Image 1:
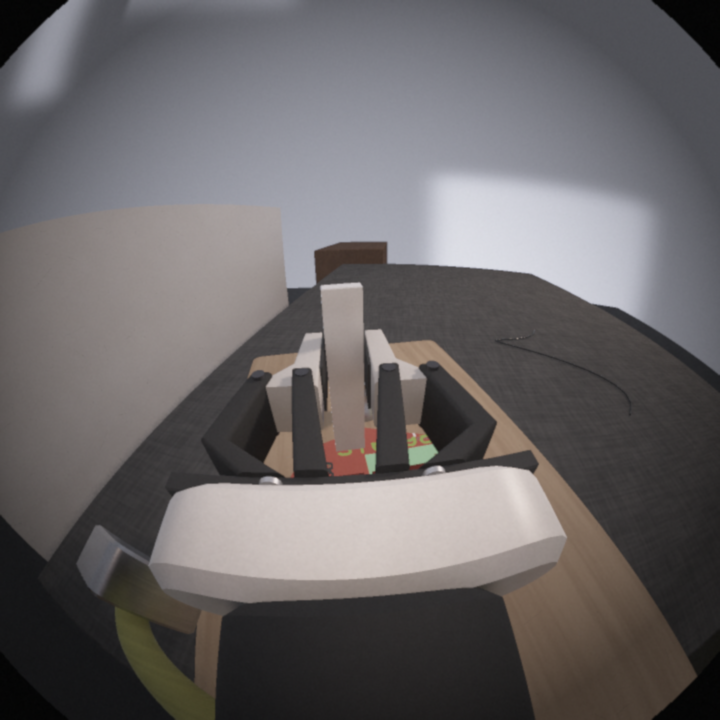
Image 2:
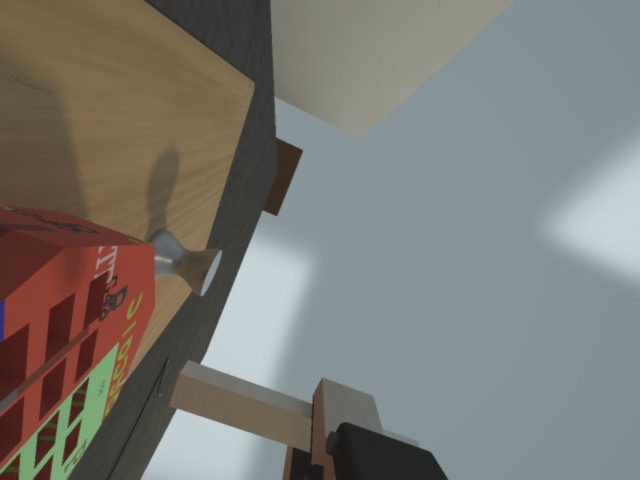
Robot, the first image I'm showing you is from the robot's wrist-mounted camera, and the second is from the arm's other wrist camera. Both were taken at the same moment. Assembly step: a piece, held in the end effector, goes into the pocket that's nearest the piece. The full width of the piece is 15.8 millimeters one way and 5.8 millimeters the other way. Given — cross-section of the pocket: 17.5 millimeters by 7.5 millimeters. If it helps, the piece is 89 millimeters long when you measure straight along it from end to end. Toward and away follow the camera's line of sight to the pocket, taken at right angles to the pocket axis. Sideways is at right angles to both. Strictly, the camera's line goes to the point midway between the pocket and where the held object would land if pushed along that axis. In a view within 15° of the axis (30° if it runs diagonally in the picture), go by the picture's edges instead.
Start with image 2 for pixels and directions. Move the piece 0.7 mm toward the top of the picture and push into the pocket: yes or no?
No. Tilt the piece's tail end 3° toward the top of the picture and 3° to the far side, pivoting on its tip. Then make that move, and guide it straight in.
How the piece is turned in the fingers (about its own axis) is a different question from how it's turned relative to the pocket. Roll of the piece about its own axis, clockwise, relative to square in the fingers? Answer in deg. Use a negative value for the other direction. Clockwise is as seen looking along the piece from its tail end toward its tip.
-5
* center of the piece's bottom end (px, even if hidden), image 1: (349,446)
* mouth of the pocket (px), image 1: (351,478)
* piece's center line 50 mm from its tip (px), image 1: (345,371)
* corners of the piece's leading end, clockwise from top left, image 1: (336,444), (362,441), (364,447), (336,451)
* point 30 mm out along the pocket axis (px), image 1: (348,444)
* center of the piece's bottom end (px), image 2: (177,382)
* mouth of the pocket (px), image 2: (86,355)
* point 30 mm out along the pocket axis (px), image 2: (182,381)
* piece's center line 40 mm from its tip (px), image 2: (288,420)
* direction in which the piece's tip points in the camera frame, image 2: [-0.91, -0.39, -0.12]
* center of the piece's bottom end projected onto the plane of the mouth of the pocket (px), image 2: (85,357)
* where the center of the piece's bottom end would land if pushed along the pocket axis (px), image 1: (352,479)
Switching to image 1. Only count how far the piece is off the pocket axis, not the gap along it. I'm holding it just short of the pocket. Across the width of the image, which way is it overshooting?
To the right.
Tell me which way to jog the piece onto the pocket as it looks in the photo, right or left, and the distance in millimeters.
Left, 0.6 millimeters
